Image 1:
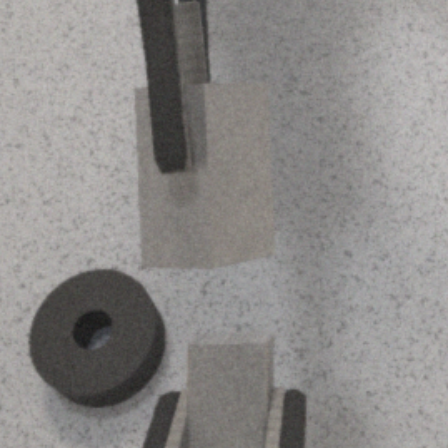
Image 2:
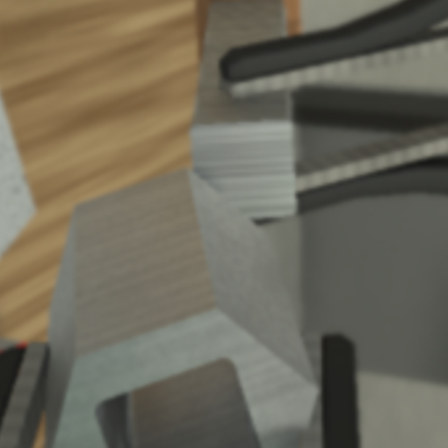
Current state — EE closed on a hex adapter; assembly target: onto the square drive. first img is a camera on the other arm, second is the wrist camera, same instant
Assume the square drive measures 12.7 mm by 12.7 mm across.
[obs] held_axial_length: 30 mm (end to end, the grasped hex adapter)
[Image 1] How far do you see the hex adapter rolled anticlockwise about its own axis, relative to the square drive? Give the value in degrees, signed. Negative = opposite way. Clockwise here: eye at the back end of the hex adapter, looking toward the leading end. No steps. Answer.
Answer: 13

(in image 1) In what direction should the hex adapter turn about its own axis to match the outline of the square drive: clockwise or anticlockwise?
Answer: Clockwise

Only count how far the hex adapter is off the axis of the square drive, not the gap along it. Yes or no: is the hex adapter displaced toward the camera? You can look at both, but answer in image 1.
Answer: No

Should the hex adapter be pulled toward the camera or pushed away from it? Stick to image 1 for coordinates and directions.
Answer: pulled

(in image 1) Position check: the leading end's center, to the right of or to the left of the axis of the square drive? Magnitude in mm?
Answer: Left, 4 mm

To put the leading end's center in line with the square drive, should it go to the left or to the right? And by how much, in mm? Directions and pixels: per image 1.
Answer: Right, 4 mm

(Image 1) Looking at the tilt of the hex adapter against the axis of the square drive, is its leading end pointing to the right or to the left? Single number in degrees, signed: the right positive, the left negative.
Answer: 3

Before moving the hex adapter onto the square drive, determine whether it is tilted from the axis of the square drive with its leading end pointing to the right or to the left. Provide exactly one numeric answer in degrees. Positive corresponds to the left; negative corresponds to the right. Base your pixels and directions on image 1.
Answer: -3

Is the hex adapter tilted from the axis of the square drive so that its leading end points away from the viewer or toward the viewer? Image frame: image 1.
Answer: Away

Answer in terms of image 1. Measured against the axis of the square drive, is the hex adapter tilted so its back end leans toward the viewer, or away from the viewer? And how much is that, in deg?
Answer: Toward, 8 deg
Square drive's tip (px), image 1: (232, 337)
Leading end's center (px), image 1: (207, 254)
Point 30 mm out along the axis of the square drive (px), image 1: (234, 155)
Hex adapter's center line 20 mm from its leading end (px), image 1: (202, 143)
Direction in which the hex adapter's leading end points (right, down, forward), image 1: [0.05, 1.00, -0.02]
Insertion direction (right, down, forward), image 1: [0.02, 0.99, -0.17]
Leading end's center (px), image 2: (159, 271)
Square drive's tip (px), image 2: (243, 171)
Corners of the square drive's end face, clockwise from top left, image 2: (189, 125), (291, 119), (296, 215), (195, 221)
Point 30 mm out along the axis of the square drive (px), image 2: (238, 293)
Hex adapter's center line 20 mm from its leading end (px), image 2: (173, 373)
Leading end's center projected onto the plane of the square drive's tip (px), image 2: (168, 220)
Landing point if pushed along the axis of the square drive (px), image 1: (206, 329)

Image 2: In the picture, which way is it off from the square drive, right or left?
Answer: left

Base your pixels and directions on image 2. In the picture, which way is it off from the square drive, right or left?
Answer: left

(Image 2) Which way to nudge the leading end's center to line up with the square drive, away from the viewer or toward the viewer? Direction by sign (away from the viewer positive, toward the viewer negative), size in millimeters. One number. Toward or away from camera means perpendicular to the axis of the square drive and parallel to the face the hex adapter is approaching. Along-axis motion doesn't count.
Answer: -7
